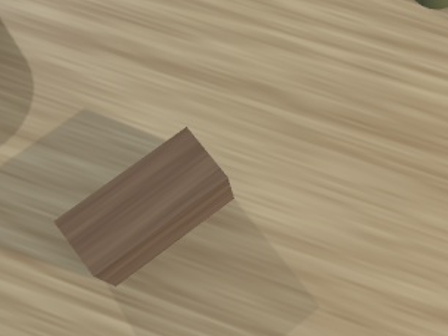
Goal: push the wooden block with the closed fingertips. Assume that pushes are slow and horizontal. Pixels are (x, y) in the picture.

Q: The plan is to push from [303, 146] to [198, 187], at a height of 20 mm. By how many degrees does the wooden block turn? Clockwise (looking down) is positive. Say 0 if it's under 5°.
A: 0

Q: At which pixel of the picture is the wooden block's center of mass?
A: [150, 209]
